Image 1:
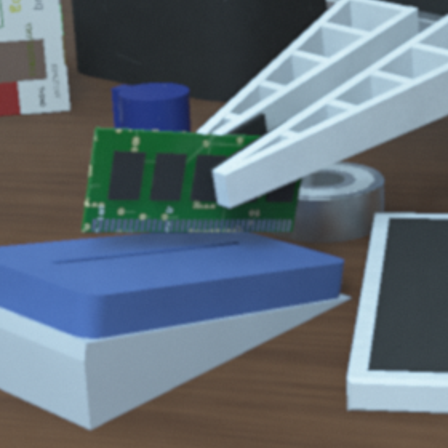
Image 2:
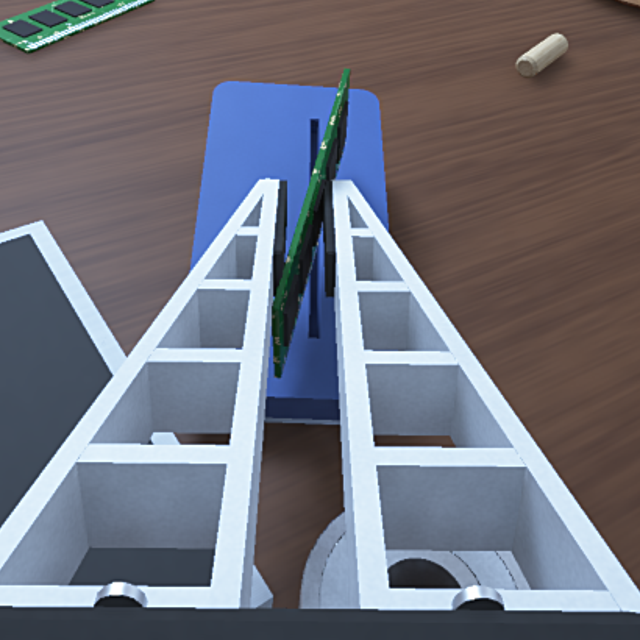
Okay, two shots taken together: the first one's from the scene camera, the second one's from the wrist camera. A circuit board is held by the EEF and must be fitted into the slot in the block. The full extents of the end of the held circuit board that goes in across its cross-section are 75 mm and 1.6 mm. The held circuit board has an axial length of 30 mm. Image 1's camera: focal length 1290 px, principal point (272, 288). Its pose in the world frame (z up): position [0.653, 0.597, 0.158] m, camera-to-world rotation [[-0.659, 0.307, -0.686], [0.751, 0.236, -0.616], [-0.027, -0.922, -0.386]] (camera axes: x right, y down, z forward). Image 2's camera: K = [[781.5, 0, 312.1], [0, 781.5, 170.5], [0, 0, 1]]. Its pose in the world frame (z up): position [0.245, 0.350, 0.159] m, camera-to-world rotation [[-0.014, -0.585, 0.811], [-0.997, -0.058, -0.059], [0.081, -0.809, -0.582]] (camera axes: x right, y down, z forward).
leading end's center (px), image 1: (192, 231)
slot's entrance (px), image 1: (154, 251)
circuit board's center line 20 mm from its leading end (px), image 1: (203, 167)
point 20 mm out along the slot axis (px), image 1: (160, 184)
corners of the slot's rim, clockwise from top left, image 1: (52, 261), (236, 242), (241, 243), (58, 263)
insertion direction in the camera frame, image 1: [-0.12, 0.97, 0.23]
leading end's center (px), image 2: (313, 248)
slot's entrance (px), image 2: (314, 215)
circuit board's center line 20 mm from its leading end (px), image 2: (315, 199)
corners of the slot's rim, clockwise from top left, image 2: (311, 121), (318, 121), (319, 334), (309, 334)
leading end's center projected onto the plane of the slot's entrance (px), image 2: (312, 260)
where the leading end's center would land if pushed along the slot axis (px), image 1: (191, 248)

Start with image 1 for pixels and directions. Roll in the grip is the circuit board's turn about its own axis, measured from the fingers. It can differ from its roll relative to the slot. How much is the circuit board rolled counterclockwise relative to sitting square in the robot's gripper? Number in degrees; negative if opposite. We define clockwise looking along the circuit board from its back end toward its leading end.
-13

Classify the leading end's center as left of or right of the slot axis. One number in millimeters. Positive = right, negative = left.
+10.8

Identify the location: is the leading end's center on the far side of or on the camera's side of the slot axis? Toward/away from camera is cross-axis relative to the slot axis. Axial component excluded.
far side

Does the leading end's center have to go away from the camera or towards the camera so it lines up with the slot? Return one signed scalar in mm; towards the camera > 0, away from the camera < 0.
+10.3

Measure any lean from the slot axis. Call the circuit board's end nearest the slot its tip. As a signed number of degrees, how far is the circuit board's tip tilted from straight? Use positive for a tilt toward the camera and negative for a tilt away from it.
-3°

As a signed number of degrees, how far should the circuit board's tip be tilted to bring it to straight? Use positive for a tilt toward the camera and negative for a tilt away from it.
+3°

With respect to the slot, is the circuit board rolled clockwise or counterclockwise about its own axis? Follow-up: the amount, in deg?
13° clockwise

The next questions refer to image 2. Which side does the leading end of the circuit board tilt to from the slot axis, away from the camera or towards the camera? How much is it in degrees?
1° away

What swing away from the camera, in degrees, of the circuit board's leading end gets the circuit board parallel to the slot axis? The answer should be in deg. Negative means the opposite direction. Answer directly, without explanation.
-1
